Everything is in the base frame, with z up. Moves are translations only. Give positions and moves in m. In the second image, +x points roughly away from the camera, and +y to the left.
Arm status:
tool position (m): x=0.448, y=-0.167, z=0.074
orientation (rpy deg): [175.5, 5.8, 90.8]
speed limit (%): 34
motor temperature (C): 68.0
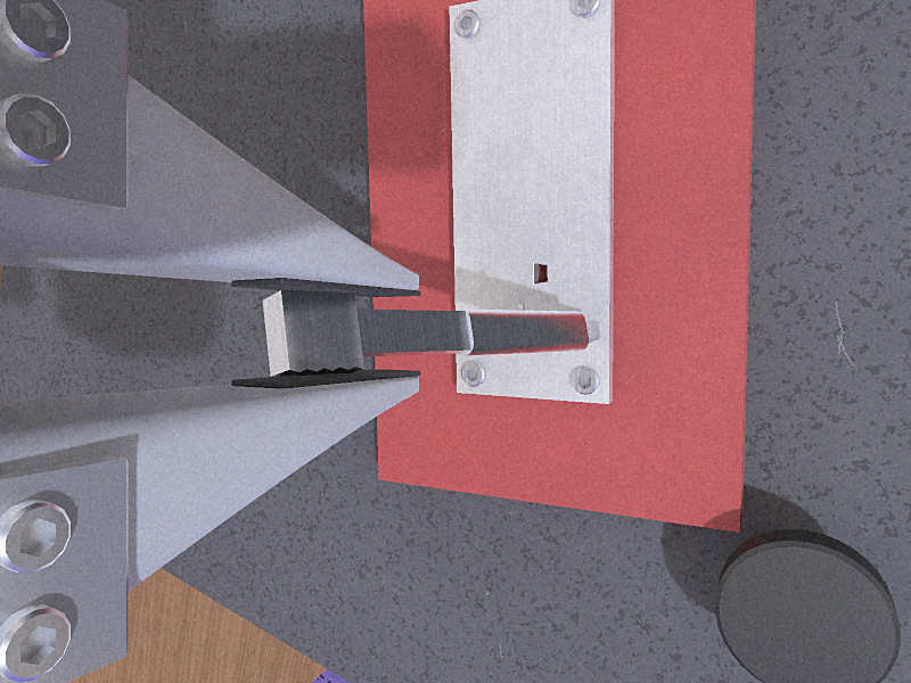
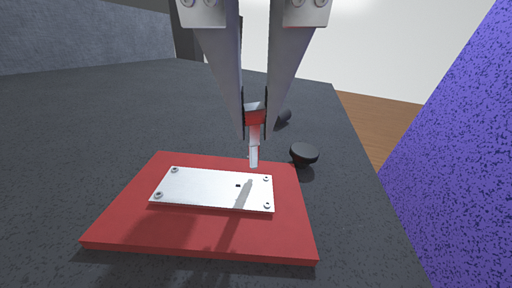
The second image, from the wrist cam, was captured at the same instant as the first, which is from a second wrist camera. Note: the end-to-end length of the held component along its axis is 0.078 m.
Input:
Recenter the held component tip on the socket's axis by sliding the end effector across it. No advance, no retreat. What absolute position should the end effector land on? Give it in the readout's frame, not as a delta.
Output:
x=0.432, y=-0.154, z=0.074
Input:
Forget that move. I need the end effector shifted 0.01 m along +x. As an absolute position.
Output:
x=0.458, y=-0.167, z=0.074
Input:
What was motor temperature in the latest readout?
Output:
68.0 C
